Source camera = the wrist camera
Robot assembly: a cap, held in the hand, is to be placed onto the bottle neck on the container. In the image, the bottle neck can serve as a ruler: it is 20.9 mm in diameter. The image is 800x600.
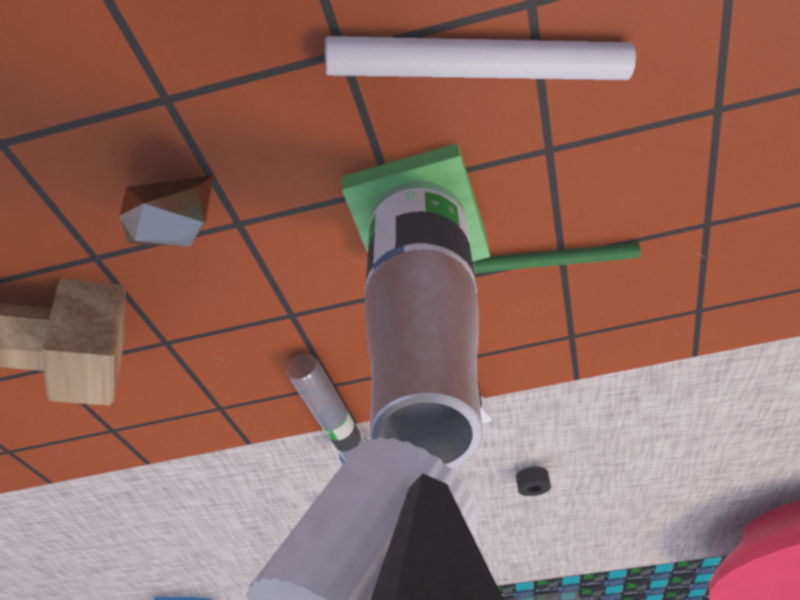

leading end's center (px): x=411, y=493
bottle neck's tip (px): x=426, y=436
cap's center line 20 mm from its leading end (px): x=354, y=581
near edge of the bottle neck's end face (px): x=425, y=396
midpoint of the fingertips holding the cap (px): x=374, y=537
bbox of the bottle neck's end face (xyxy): [372, 396, 480, 472]
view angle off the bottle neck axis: 46 degrees
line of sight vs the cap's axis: 56 degrees
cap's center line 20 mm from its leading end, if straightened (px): x=413, y=593
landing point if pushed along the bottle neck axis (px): x=411, y=453

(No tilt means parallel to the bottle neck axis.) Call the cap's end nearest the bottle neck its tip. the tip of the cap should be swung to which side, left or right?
left

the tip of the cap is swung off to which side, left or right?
right

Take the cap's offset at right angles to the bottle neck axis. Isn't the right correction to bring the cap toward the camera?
Yes

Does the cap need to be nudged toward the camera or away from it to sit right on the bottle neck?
Toward it
